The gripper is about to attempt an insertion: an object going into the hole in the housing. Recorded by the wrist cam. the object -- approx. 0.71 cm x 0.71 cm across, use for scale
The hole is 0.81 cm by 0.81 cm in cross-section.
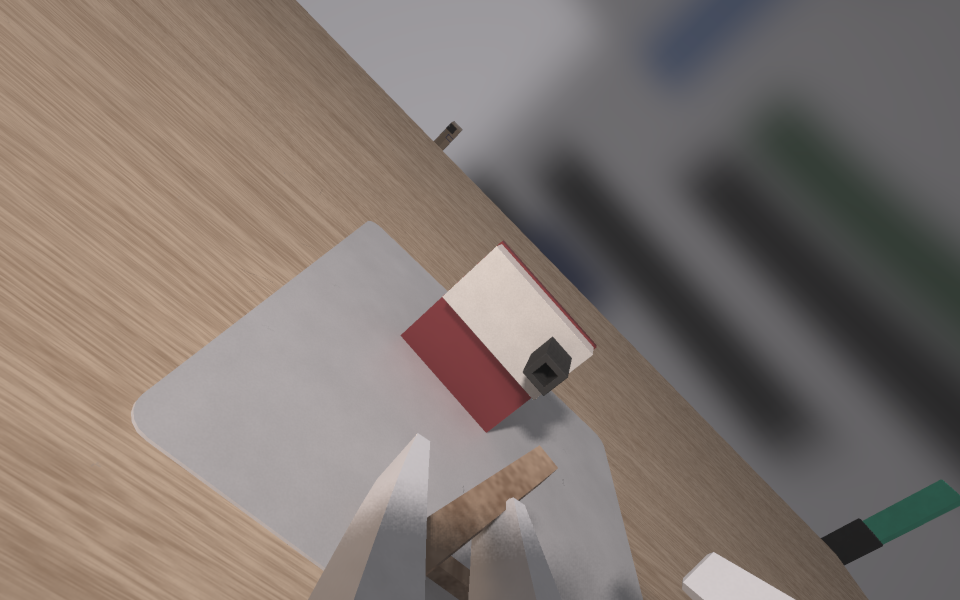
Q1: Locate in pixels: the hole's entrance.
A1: (544, 375)
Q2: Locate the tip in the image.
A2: (540, 464)
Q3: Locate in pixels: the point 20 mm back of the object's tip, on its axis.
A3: (502, 491)
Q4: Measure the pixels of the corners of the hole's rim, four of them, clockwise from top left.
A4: (531, 373), (545, 362), (558, 376), (544, 387)
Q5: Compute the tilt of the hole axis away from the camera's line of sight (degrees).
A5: 21
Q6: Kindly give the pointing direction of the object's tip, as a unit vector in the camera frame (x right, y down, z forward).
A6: [0.53, -0.02, 0.85]
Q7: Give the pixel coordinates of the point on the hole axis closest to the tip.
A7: (506, 489)
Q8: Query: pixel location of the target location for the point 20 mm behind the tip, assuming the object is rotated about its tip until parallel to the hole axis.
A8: (529, 510)
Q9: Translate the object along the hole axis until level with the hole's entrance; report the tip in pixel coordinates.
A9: (565, 358)
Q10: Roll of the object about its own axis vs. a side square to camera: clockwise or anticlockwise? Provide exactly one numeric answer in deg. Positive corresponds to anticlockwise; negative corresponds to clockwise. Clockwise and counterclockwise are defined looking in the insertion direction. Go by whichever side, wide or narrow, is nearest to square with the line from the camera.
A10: 6
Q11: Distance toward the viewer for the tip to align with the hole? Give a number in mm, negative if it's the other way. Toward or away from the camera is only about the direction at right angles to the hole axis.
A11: -10
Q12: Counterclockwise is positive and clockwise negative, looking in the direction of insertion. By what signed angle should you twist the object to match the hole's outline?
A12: -7°
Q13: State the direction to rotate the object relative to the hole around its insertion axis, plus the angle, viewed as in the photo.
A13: clockwise, 7°
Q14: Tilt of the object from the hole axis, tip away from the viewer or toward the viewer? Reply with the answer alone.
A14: Away
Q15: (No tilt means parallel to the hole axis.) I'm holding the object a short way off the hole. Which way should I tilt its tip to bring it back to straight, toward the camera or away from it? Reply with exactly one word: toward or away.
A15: toward
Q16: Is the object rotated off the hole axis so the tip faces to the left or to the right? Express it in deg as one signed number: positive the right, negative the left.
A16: 20
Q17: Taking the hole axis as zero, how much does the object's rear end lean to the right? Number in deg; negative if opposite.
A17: -20
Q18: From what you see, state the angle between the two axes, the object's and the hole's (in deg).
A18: 20
